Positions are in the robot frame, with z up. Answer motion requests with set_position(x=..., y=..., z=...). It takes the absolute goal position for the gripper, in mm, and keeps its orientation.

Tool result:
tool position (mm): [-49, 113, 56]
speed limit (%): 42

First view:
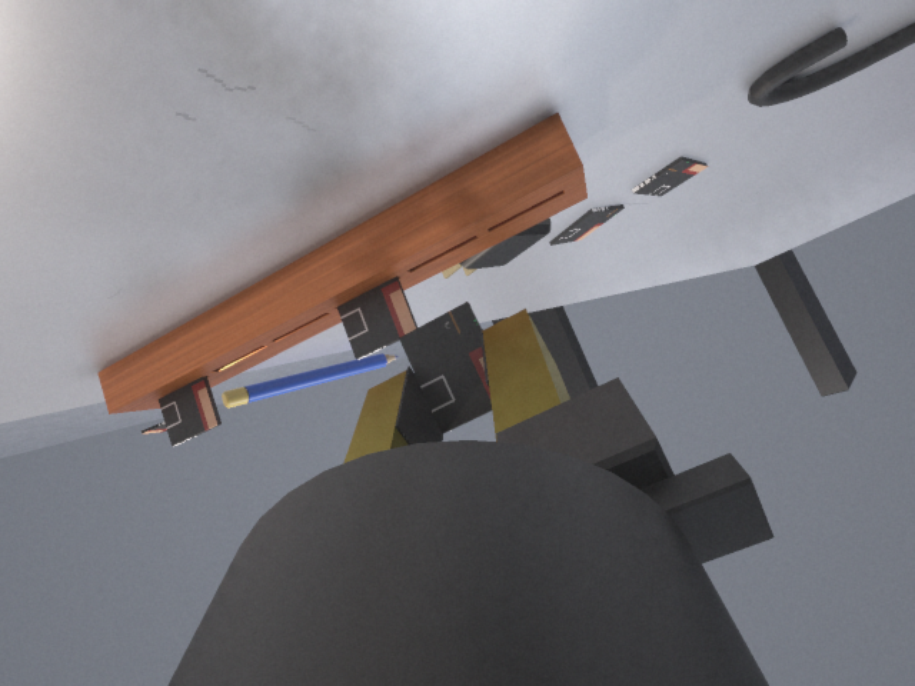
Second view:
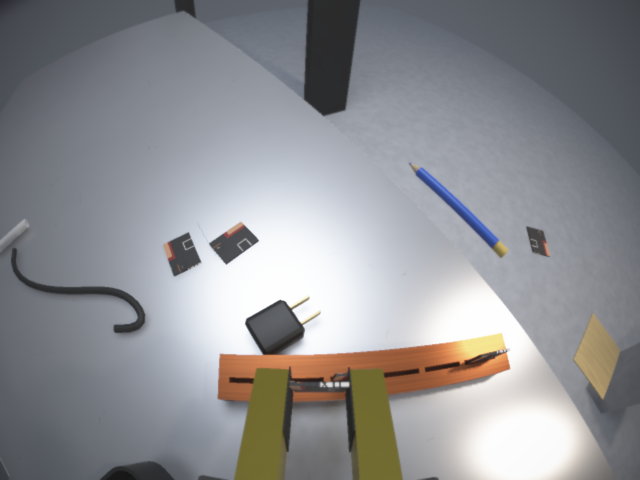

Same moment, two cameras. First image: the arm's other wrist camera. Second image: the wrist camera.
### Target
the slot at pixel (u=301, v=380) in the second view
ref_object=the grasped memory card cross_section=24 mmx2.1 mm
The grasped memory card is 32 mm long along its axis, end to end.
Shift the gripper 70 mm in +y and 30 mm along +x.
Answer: set_position(x=-19, y=183, z=56)
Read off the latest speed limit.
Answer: 42%
